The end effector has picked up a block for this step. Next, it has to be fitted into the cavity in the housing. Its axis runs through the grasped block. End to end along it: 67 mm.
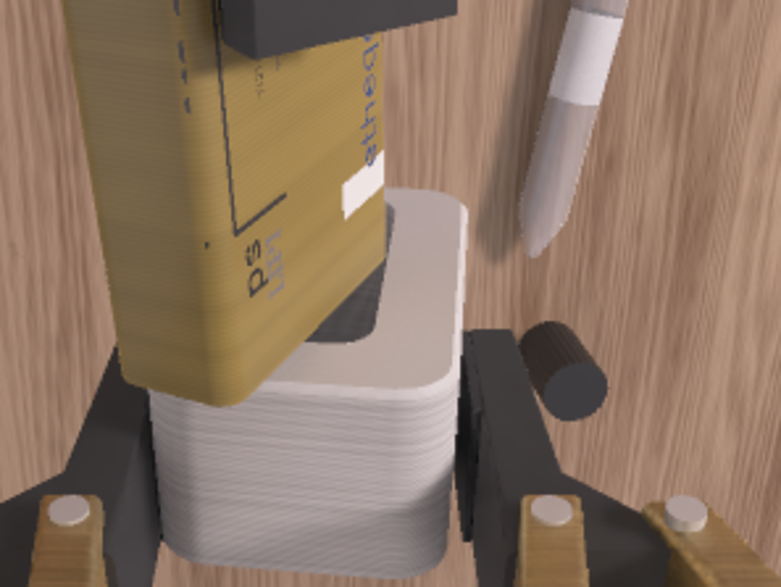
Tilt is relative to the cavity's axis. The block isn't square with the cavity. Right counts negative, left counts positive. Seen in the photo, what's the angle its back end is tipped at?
3°
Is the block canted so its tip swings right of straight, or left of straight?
Right
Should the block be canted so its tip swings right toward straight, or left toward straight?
Left
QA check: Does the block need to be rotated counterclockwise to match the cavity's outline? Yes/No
Yes
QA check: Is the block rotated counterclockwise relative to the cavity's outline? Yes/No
No
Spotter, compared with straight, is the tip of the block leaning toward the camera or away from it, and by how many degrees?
Away from the camera, 2°
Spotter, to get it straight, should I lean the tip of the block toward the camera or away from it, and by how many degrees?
Toward the camera, 2°
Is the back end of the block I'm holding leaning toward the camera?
Yes.
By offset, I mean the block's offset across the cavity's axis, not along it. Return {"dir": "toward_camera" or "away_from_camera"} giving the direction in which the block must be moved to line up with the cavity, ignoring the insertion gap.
{"dir": "away_from_camera"}
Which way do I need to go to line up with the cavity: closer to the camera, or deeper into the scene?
Deeper into the scene.
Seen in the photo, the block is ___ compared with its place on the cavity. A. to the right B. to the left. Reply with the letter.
B
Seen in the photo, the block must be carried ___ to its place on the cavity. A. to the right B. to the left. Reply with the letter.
A
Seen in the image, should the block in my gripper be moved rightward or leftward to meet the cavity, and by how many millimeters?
Rightward, 6.9 mm
